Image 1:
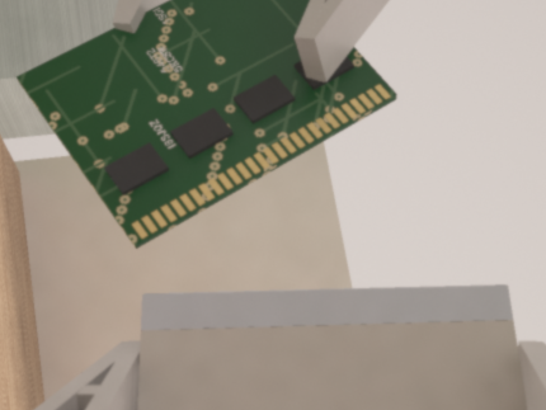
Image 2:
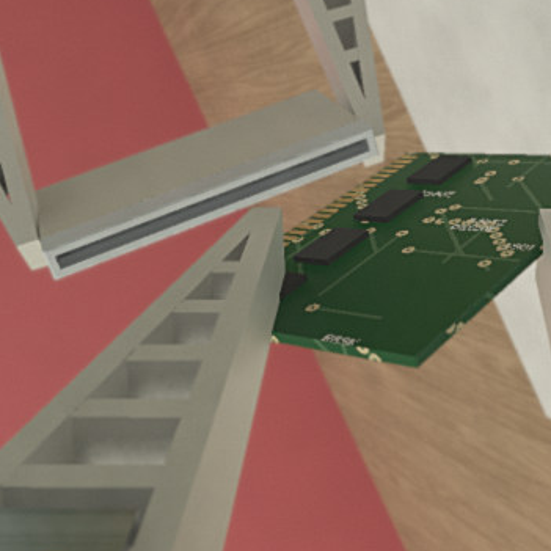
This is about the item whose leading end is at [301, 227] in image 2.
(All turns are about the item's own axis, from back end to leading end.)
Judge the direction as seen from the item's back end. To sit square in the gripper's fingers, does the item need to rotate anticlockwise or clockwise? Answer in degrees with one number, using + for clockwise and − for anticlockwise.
22
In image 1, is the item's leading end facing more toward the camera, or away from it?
toward
